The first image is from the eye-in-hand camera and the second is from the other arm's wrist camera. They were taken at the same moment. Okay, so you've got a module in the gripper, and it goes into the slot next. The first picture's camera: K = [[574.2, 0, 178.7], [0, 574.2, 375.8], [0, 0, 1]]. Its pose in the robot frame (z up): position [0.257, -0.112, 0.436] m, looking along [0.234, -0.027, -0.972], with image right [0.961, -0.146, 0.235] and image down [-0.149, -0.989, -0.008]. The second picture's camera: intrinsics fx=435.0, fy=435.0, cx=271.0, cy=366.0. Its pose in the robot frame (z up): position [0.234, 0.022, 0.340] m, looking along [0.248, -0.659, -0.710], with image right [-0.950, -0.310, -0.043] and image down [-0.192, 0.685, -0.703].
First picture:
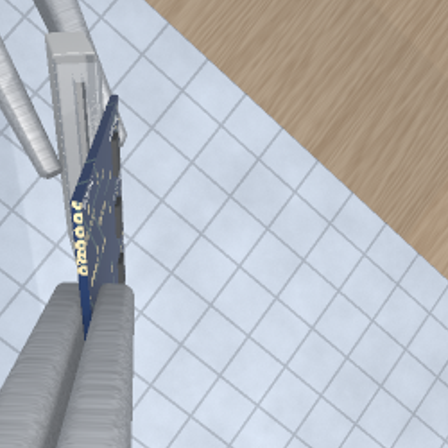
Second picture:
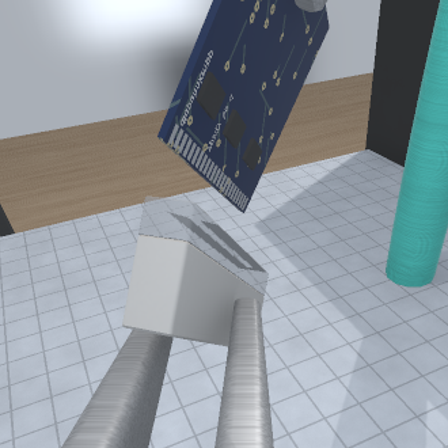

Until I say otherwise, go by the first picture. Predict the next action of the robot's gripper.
Tilt the module's back end 15.0° right and 9.2° away from the camera, pivoting on its leading end. Shift the module 6 mm left. Then guide it straight in.
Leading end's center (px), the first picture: (119, 201)
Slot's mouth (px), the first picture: (88, 183)
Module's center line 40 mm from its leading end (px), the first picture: (98, 292)
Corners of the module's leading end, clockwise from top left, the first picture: (110, 97), (118, 97), (125, 285), (120, 285)
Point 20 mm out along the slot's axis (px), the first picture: (102, 223)
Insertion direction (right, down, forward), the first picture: [-0.27, -0.70, 0.66]
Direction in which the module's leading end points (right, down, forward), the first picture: [0.02, -0.66, 0.75]
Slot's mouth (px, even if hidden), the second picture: (222, 243)
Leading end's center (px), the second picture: (210, 184)
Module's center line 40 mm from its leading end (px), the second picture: (285, 13)
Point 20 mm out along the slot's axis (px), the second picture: (238, 160)
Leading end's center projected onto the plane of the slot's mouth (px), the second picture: (200, 239)
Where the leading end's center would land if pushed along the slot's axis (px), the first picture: (108, 176)
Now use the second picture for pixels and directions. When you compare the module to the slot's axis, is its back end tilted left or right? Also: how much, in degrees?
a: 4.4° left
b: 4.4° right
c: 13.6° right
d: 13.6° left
c
